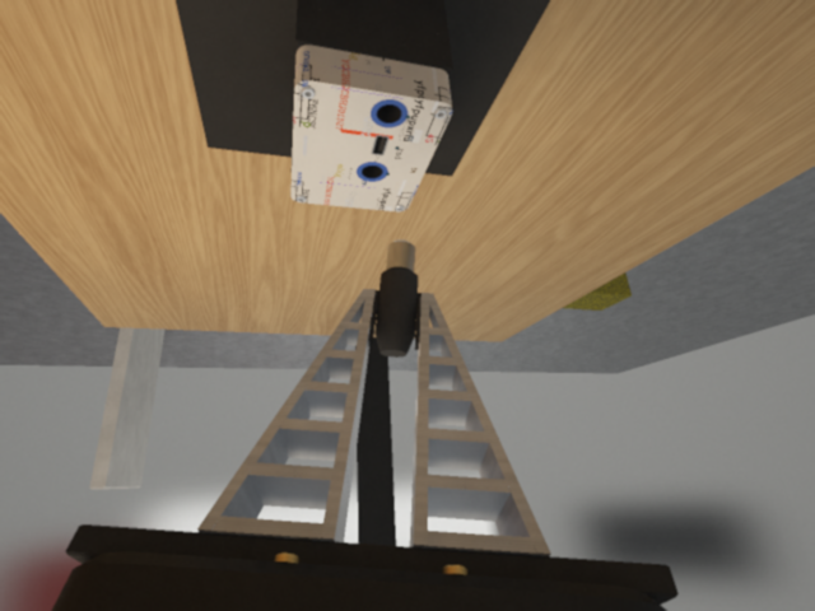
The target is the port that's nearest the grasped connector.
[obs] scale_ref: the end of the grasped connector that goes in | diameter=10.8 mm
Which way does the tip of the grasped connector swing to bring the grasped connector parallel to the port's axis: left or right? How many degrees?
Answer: 7 degrees left

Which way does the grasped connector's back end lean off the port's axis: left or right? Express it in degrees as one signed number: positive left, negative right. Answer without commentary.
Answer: 7

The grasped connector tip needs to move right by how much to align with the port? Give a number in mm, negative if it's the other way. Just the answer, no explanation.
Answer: -2.1

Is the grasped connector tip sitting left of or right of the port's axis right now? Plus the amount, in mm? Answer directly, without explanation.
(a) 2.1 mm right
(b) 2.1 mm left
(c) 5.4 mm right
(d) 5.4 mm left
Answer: a
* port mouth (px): [389, 114]
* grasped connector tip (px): [402, 244]
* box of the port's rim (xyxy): [376, 104, 402, 123]
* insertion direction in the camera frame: [-0.06, -0.93, 0.37]
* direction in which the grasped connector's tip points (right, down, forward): [0.06, -0.92, 0.39]
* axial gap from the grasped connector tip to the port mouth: 66.2 mm
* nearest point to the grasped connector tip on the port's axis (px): [396, 245]
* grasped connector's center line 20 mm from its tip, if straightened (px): [405, 292]
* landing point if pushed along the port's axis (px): [393, 113]
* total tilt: 7 degrees
